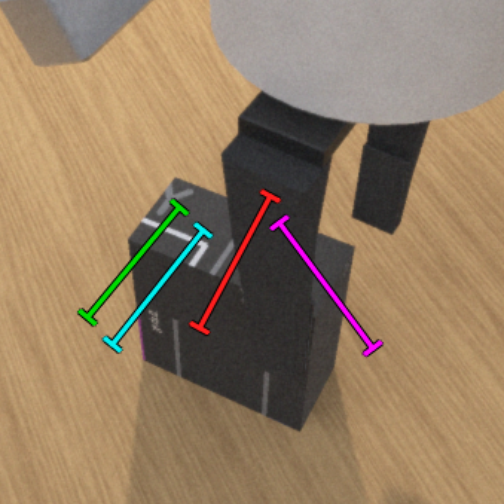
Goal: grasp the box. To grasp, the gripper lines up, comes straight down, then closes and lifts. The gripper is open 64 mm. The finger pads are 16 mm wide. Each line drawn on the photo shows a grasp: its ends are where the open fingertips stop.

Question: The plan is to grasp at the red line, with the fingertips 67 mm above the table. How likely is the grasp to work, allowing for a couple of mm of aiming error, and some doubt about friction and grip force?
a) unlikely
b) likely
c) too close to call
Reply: b
